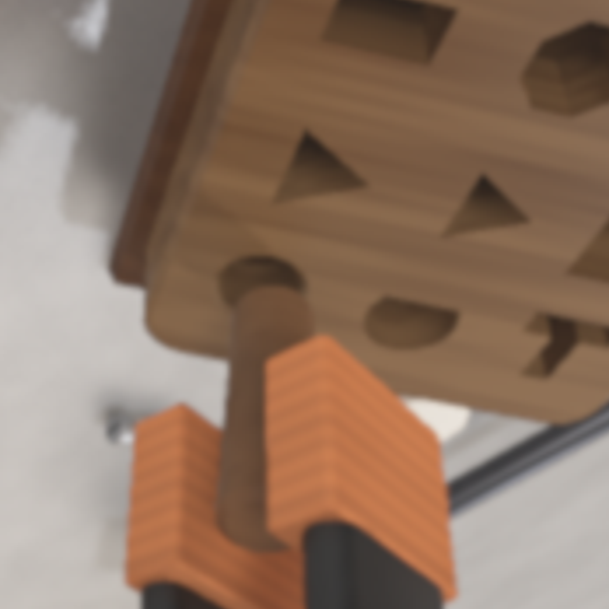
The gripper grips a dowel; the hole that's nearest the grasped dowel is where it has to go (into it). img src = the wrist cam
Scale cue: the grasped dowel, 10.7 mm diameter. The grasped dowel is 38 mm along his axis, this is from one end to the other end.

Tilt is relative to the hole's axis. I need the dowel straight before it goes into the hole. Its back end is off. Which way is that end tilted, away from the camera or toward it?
Toward the camera.

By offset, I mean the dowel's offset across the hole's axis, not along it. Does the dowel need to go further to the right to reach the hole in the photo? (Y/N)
N

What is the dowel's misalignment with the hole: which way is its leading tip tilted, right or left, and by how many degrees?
Right, 2 degrees

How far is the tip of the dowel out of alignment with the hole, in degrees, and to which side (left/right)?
2 degrees, right
